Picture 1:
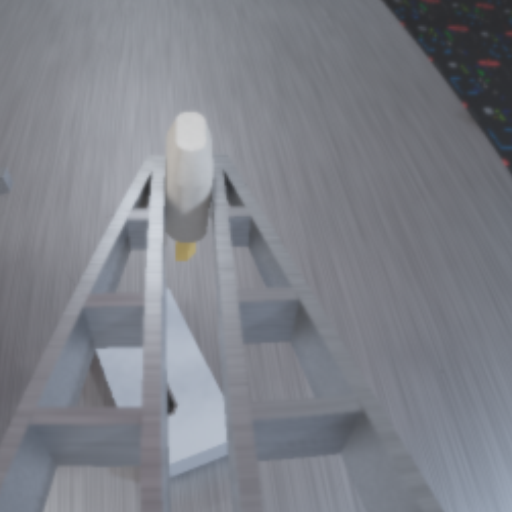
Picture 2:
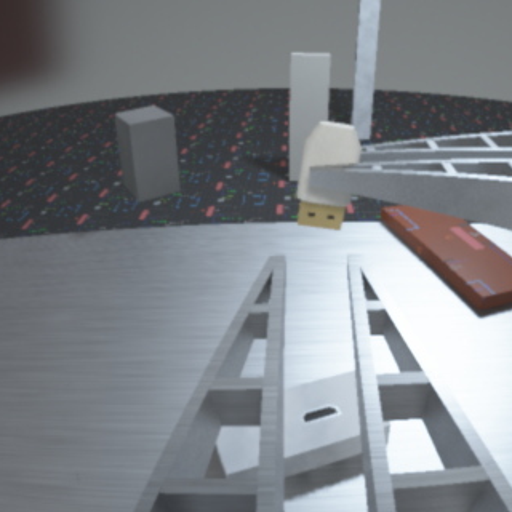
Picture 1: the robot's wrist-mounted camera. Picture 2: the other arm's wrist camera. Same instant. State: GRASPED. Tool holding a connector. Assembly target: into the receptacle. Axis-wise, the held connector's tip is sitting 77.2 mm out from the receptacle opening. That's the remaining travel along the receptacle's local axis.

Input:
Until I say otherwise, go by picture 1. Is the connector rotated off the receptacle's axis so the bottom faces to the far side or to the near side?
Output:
Far side
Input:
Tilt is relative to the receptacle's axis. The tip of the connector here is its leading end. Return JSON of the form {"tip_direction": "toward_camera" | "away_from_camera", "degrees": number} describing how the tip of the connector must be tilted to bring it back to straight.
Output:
{"tip_direction": "toward_camera", "degrees": 8}
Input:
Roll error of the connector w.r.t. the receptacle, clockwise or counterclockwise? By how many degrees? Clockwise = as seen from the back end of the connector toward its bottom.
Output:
Clockwise, 21 degrees
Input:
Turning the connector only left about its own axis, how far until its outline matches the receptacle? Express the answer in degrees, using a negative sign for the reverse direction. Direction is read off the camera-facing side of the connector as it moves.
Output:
-21
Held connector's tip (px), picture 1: (185, 236)
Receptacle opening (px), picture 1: (163, 395)
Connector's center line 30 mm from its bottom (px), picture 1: (189, 143)
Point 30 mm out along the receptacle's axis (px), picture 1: (156, 349)
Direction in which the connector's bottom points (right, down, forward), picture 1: [-0.12, 0.59, 0.80]
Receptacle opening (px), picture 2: (319, 413)
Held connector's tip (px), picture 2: (318, 225)
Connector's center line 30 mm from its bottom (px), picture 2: (334, 135)
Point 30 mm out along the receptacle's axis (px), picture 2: (319, 357)
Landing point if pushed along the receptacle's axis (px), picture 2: (317, 396)
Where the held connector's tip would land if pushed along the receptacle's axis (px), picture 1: (192, 393)
